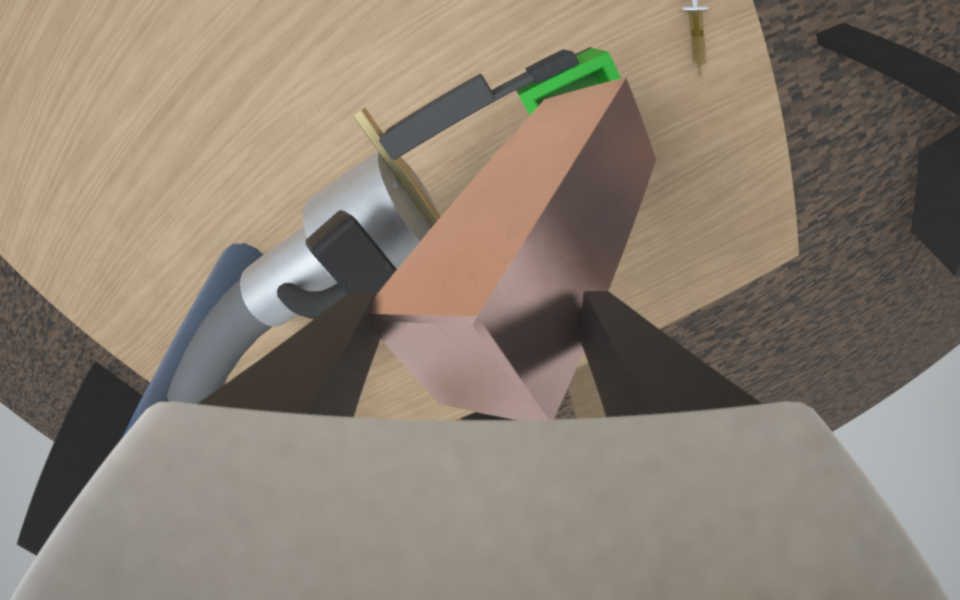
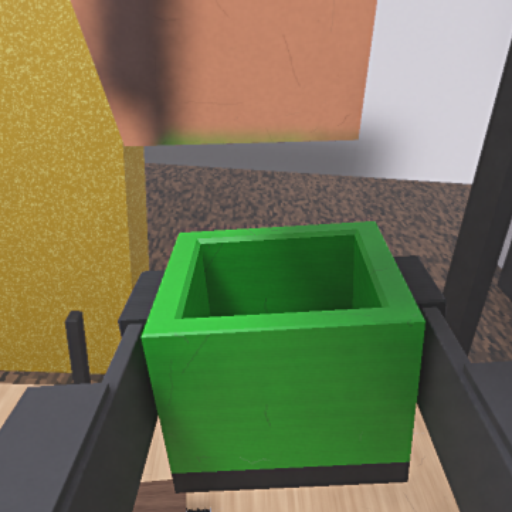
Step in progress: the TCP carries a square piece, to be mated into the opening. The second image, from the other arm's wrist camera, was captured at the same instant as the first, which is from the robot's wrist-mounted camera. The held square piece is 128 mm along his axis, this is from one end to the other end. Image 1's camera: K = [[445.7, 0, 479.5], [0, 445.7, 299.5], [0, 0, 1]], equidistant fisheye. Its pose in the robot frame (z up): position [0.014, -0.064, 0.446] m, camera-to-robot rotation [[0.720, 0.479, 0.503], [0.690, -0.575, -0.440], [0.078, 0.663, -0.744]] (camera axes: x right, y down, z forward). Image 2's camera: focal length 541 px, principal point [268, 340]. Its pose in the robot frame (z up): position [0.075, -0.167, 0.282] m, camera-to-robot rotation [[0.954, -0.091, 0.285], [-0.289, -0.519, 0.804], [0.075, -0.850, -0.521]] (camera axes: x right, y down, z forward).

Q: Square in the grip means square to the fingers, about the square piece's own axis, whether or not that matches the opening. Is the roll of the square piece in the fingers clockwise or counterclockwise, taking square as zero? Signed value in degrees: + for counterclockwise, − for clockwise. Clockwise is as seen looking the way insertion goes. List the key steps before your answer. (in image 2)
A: Across its tip, its midline runs from [146, 73] to [344, 66]
Square in the fingers, that would run from [165, 38] to [331, 104]
So it's rolled about 32° counterclockwise
So: 32
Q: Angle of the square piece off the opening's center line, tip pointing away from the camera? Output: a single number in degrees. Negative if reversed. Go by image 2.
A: 32
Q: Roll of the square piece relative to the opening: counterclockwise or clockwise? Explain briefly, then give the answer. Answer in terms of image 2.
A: Across its tip, its midline runs from [146, 73] to [344, 66]
Matched to the opening, that would run from [145, 76] to [343, 63]
So it's rolled about 3° clockwise
So: clockwise
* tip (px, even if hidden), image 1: [601, 127]
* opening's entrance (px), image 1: [586, 116]
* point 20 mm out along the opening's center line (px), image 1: [595, 125]
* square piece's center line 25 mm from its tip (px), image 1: [585, 154]
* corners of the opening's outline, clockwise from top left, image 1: [535, 100], [603, 67], [632, 133], [568, 163]
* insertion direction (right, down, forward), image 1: [0.00, -0.58, 0.82]
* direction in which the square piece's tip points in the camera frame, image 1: [0.45, -0.71, 0.54]
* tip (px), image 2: [244, 69]
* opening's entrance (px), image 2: [278, 267]
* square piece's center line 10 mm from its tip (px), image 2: [239, 15]
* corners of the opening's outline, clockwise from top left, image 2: [200, 240], [354, 230], [383, 304], [180, 316]
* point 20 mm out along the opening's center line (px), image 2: [273, 175]
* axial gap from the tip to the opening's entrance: 39.2 mm
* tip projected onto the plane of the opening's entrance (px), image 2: [259, 269]
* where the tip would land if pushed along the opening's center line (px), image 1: [582, 109]
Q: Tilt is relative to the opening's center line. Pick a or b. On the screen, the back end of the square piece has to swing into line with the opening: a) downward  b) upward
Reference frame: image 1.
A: b
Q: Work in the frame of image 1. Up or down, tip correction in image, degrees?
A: Down 15°
